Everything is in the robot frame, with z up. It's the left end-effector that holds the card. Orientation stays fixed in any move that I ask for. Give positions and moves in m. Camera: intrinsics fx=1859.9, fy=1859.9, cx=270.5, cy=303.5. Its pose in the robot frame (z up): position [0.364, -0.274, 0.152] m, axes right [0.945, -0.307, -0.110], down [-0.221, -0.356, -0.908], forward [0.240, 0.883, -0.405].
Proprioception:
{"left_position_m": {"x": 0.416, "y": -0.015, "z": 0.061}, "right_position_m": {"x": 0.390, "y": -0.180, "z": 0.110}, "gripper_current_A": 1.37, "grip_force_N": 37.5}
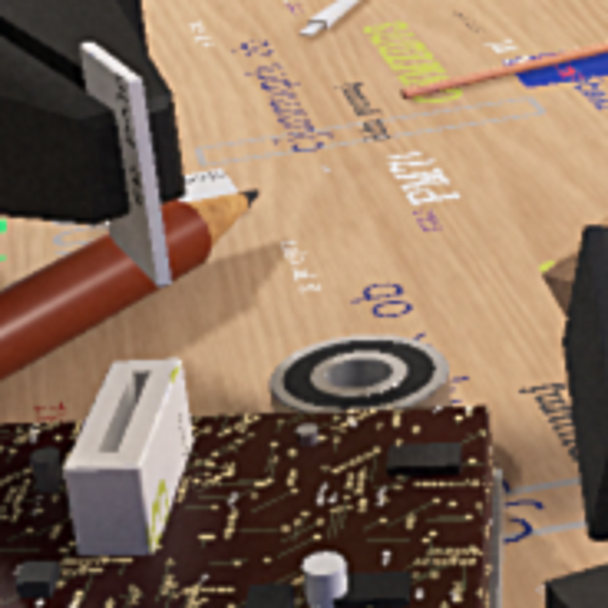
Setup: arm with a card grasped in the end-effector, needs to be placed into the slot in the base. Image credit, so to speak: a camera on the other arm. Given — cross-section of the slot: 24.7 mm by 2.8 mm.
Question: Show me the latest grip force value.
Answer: 37.5 N
